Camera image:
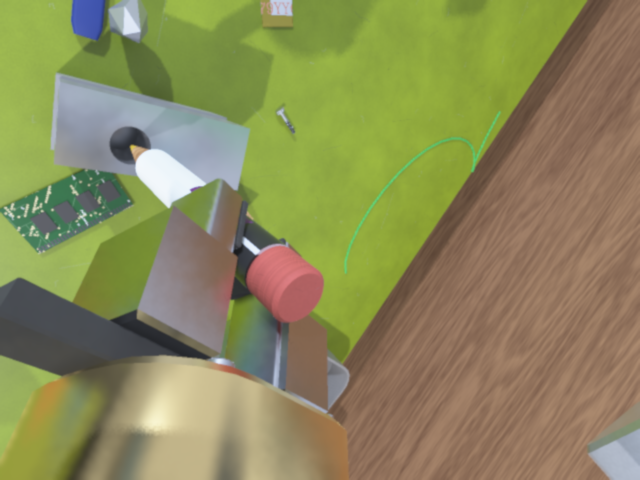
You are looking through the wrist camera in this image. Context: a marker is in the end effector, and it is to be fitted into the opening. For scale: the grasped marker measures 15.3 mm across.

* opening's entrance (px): (130, 145)
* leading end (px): (132, 146)
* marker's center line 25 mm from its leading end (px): (148, 161)
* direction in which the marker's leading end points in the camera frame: [-0.61, -0.42, 0.67]
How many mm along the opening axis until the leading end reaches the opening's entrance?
Hard to tell from nearly end-on: probably 0 to 13 mm. A look from the side would settle it.
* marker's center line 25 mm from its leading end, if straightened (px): (141, 157)
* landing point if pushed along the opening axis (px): (130, 145)
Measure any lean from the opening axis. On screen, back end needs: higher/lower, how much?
Higher, 5°
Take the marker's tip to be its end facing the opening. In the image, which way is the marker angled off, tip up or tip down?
Tip up
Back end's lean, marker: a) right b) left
a
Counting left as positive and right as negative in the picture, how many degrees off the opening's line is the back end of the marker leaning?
-6°
